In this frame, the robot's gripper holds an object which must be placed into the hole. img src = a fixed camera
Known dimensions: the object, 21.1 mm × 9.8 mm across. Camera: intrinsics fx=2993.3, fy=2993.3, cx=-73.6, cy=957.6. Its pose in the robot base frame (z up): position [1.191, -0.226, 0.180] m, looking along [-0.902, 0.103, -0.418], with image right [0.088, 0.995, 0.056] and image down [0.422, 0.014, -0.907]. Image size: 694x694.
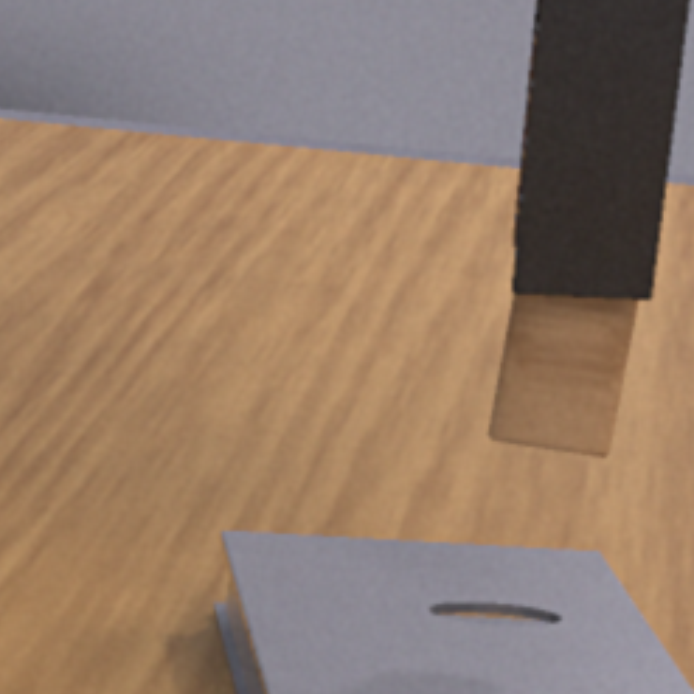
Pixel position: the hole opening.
(494, 613)

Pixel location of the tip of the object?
(547, 449)

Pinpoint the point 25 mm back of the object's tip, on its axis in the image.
(575, 302)

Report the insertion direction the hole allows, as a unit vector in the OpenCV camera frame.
[-0.06, 0.91, 0.42]

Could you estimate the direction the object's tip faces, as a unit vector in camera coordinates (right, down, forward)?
[-0.14, 0.97, 0.21]

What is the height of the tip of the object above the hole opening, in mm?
32.1 mm

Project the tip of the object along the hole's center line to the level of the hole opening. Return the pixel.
(521, 625)

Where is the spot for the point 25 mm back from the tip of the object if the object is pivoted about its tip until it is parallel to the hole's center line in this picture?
(568, 304)

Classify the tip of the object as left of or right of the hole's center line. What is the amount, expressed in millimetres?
right, 5.0 mm

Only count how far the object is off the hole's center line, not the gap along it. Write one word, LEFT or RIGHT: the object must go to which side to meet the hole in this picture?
LEFT

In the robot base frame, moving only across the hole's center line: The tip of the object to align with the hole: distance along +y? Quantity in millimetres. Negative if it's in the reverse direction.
-3.2

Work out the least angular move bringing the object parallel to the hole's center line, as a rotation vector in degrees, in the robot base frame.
[6, 12, 0]

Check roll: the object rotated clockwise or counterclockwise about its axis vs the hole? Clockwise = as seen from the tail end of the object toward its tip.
clockwise

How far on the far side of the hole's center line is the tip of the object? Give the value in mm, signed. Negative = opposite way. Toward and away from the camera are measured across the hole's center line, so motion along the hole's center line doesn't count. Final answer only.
-5.2

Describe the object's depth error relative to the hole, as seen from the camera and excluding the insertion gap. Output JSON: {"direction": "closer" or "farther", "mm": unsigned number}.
{"direction": "closer", "mm": 5.2}

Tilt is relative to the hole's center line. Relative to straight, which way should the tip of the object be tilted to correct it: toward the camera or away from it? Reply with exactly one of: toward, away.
away

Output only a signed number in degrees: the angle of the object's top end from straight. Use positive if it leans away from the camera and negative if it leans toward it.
13

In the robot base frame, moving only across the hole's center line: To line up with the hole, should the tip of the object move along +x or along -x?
-x

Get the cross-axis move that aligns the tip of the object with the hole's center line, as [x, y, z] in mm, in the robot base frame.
[-6.4, -3.2, 0.0]
